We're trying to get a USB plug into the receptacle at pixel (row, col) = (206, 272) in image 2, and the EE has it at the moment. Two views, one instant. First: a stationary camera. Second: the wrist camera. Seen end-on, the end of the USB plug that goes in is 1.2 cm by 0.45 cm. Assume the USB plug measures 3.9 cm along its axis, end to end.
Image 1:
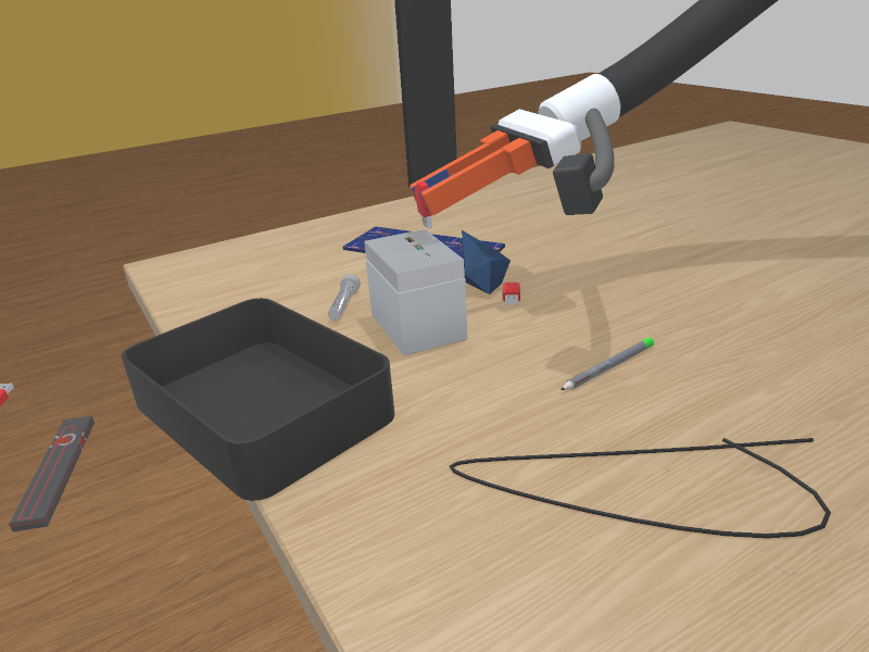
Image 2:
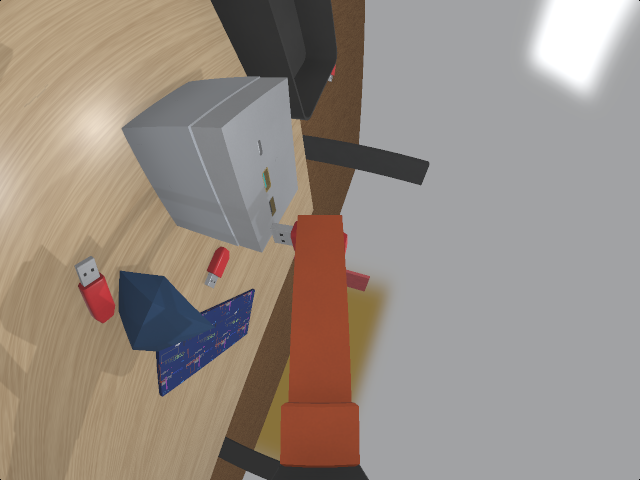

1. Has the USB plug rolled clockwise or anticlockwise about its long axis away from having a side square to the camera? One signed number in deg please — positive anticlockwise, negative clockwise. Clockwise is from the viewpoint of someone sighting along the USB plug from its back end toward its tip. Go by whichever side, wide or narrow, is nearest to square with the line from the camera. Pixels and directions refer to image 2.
-35
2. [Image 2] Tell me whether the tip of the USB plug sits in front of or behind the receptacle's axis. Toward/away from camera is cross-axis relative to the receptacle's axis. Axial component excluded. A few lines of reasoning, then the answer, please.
Image 2: tip at (273, 232), receptacle at (272, 206)
Image 1: tip at (427, 226), receptacle at (409, 239)
Let g be the gap along the axis, d the offset away from image 2's camera, and s the offset downward in image 2
s ≈ 14.0 mm
In image 2 it looks 3.9 mm out along the axis: 0.91 g + 0.4 d - 0.02 s = 3.9
In image 1 it looks 16.5 mm across the axis (right is positive): -0.83 d + 0.57 s = 16.5
Solving: g = 9.1 mm, d = -10.3 mm
So: In front
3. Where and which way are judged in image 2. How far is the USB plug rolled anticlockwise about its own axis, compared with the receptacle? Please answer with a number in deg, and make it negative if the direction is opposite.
0
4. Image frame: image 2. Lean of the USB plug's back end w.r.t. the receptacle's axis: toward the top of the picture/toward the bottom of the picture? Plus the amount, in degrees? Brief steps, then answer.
Tip at (273, 232)
30 mm back along its center line: (328, 242)
If it were straight, that would be at (327, 247)
The difference has a component of 5.8 px toward the top of the picture
At about 1.99 px/mm, that's 5.8 / 1.99 = 2.9 mm
Its back end leans asin(2.9 / 30) = 6° that way, so its tip points toward the bottom of the picture
So: Up, 6°
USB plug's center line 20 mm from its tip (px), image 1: (424, 204)
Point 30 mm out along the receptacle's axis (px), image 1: (407, 206)
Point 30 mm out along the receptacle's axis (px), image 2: (321, 218)
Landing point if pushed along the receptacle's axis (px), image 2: (258, 228)
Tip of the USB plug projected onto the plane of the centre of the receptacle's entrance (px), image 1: (428, 236)
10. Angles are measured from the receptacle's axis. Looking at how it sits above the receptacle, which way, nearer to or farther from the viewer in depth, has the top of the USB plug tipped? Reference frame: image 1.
Toward the viewer
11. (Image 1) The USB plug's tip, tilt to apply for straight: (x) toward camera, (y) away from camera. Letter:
x
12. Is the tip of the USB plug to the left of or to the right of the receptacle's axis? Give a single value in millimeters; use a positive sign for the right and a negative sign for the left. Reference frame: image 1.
16.4
